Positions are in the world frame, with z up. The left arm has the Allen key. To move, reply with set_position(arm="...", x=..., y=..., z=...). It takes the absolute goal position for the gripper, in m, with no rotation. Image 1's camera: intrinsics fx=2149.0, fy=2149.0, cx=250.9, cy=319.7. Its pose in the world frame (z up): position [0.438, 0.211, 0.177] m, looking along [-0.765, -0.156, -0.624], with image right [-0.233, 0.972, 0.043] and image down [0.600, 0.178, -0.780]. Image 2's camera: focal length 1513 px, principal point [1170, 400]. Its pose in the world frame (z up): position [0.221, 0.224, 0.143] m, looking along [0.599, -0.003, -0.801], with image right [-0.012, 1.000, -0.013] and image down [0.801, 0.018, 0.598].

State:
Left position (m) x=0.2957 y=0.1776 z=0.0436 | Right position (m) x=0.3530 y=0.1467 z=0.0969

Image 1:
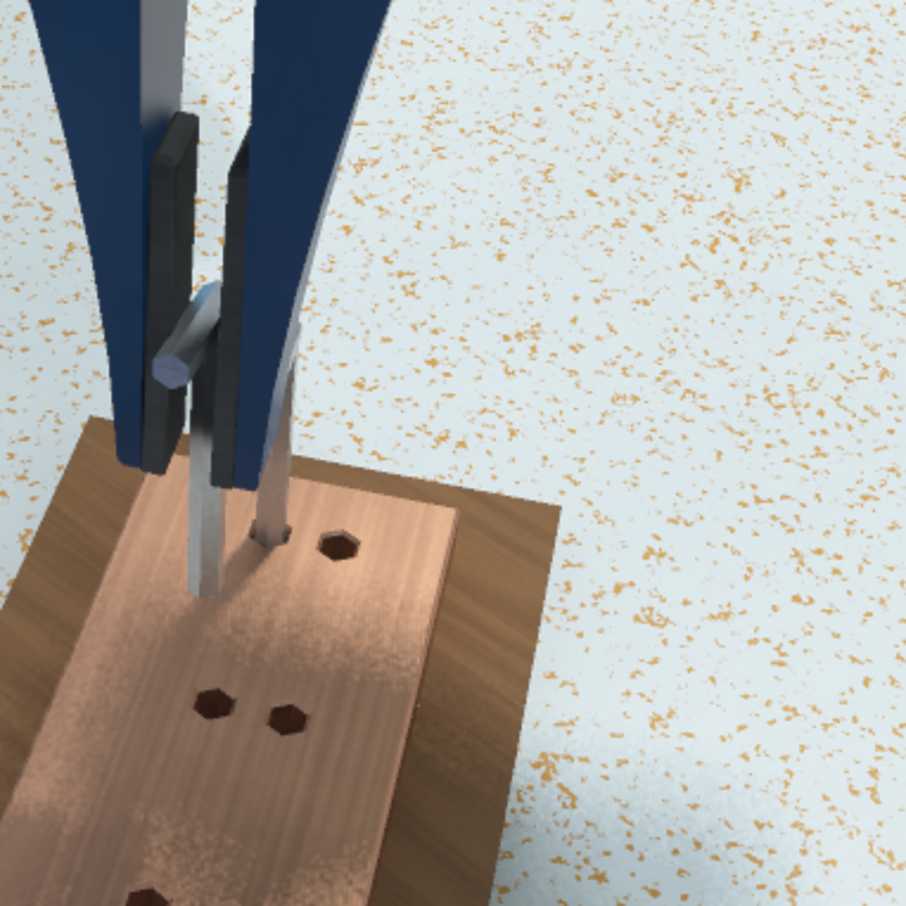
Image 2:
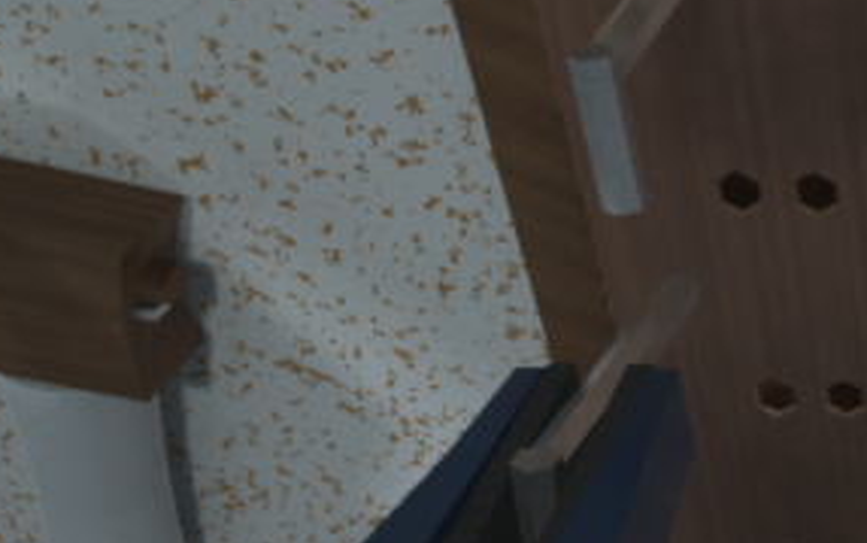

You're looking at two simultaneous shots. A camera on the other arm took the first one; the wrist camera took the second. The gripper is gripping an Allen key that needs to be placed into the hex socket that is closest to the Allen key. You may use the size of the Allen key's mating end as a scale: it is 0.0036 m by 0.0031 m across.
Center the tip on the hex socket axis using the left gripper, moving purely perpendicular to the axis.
set_position(arm="left", x=0.2950, y=0.1788, z=0.0436)
